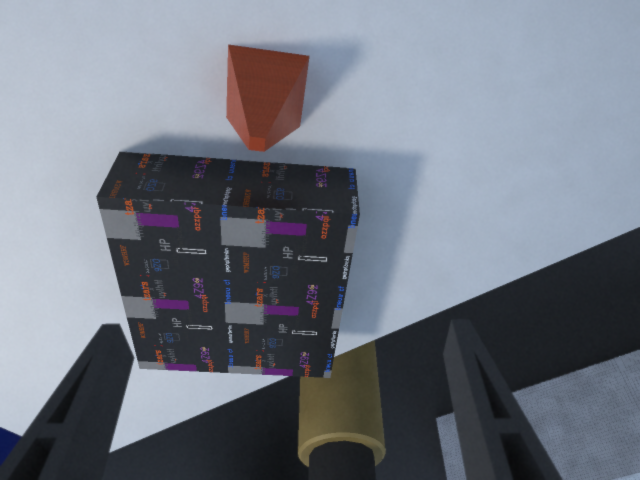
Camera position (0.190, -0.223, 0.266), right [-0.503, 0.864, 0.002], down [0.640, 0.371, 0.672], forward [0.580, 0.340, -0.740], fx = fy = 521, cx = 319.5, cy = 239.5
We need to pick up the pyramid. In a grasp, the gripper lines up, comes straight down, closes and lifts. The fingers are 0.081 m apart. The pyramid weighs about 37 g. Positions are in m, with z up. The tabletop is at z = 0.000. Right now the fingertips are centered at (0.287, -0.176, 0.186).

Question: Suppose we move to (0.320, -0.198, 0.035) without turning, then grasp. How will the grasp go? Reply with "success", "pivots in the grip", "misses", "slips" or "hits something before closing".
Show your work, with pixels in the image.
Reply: Open fingertips: (148, 114) and (313, 111)
Their height above the table: 0.035 m
Way in: clear.
The fingers overlap it by 0.022 m from their tips.
Width at the pads: 0.020 m
Once gripped, the pads press on it about 15° from head-on.
Weight: about 37 g
Center of mass: (263, 102), 0.004 m horizontally from the middle of where it's gripped
The pads can hold that.
Answer: success
